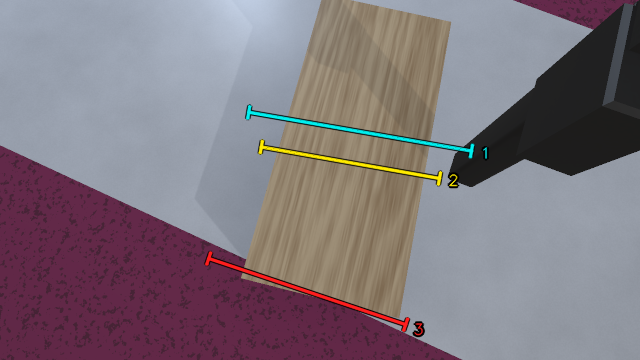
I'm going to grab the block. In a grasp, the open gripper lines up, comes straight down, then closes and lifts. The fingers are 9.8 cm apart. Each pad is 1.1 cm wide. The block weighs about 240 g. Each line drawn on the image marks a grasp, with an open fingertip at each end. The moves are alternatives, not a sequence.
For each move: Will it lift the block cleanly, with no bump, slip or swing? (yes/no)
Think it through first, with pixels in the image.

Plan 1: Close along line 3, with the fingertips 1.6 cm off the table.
Open fingertips: (208, 258) and (405, 324)
Way in: clear.
The fingers overlap it by 3.0 cm from their tips.
Width at the pads: 6.3 cm
Once gripped, the pads press on it head-on.
Weight: about 240 g
Center of mass: (351, 153), 6.9 cm horizontally from the middle of where it's gripped
The pads can hold that.
Answer: yes

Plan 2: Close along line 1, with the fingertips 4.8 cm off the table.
Open fingertips: (248, 112) and (471, 150)
Way in: clear.
Between the pads: nothing. They close 0.2 cm short of it.
Answer: no
